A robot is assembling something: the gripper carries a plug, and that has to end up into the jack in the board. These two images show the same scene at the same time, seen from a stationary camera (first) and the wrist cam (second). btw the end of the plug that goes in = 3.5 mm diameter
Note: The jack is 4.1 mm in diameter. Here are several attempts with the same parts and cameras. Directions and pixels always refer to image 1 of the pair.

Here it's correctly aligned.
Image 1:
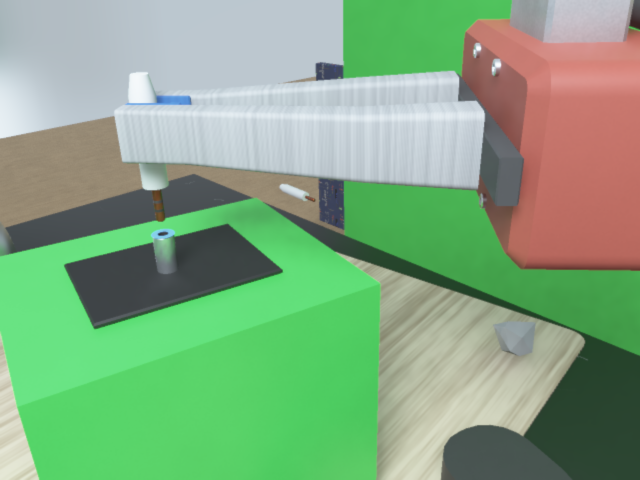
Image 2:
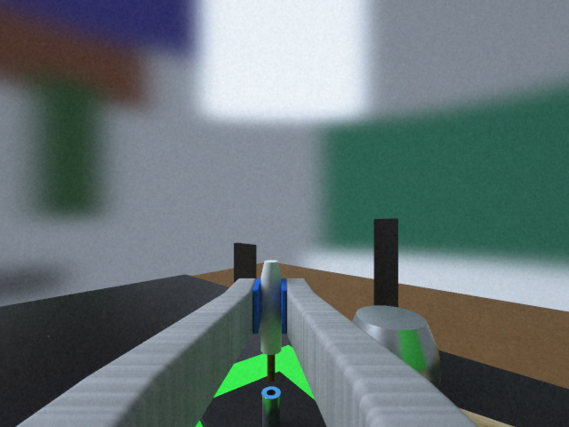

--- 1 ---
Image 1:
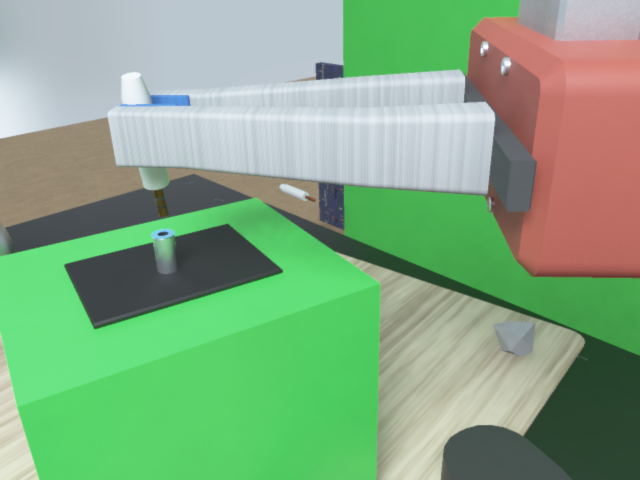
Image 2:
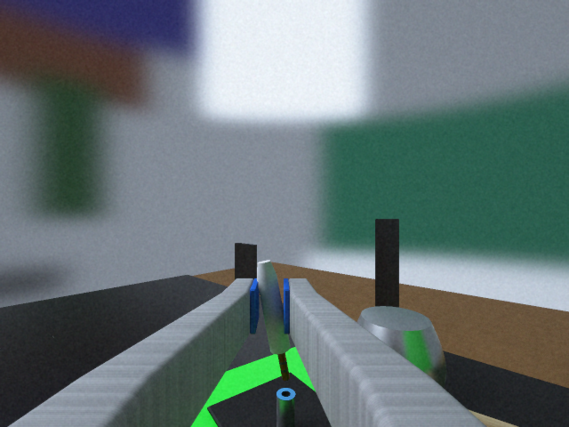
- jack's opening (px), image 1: (162, 233)
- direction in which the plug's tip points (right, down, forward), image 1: [0.04, 0.81, 0.59]

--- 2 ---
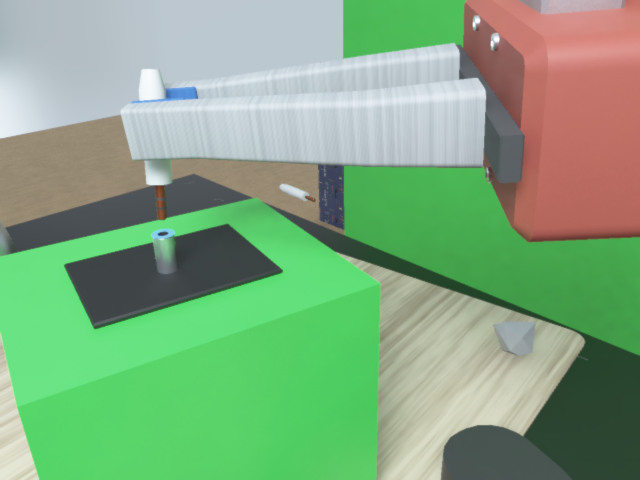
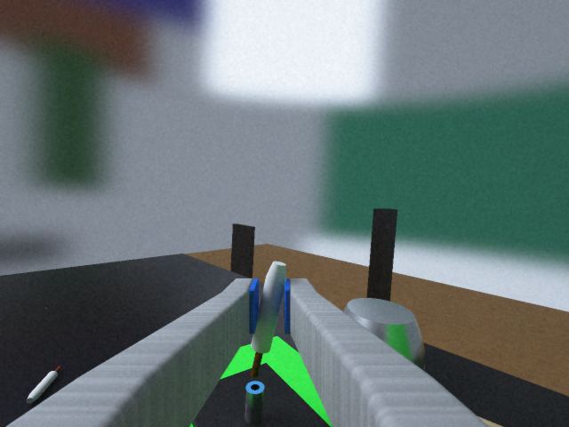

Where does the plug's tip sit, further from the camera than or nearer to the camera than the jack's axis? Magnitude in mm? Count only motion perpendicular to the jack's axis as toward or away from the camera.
1 mm nearer
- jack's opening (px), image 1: (162, 233)
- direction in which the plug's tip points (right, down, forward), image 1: [0.00, 0.96, 0.28]

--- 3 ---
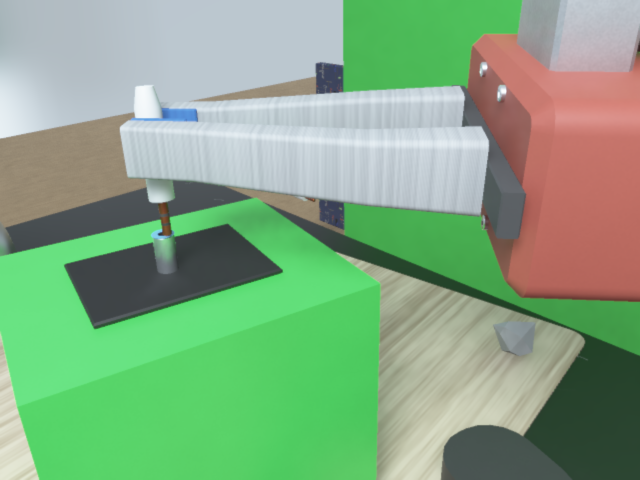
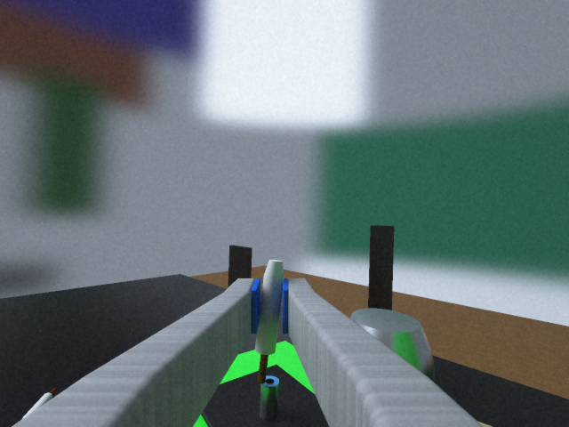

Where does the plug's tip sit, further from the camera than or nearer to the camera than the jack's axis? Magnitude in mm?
5 mm nearer
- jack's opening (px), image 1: (162, 233)
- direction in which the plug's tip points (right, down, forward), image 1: [0.06, 0.94, 0.35]

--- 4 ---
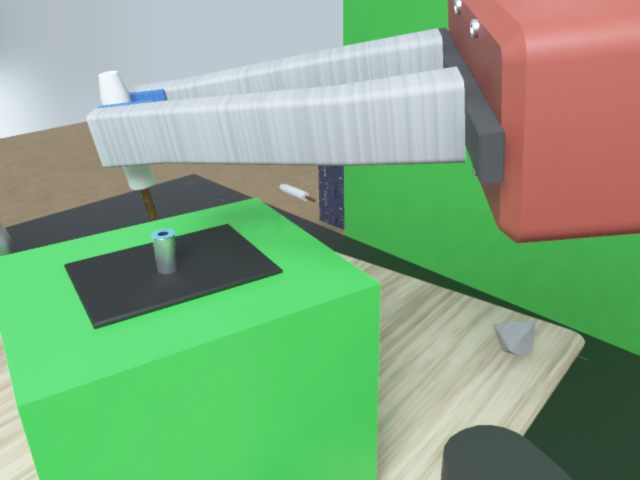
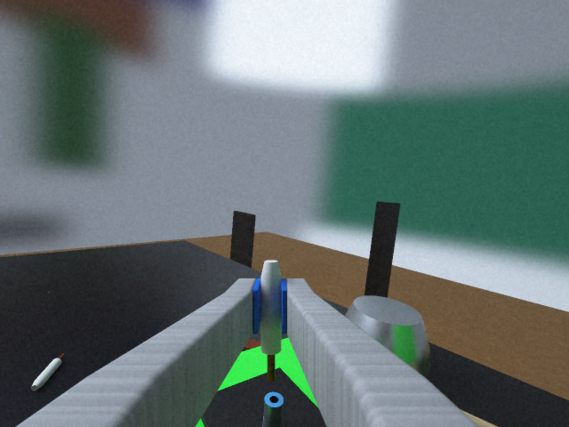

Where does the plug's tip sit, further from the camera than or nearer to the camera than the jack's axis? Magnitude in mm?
1 mm nearer
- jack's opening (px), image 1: (162, 233)
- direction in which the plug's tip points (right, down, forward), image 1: [0.13, 0.85, 0.50]

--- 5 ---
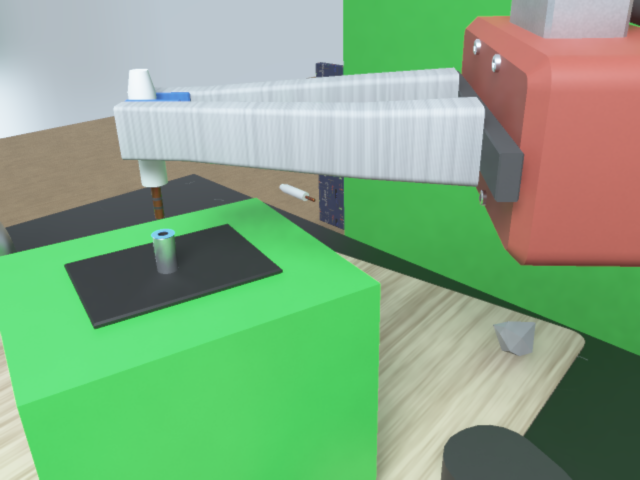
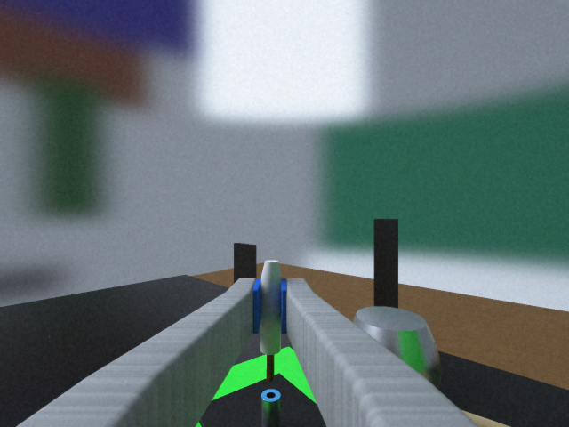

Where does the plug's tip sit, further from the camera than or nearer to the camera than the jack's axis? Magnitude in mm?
0 mm
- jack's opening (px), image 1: (162, 233)
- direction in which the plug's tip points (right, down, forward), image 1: [0.02, 0.91, 0.42]
